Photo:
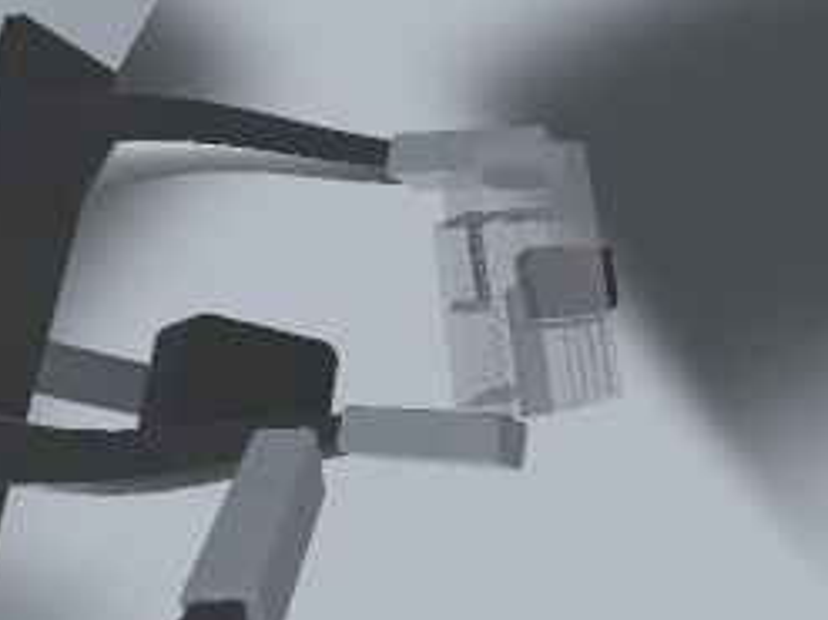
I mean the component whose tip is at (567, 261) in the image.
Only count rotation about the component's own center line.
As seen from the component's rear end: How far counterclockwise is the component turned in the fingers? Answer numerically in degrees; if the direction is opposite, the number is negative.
-17
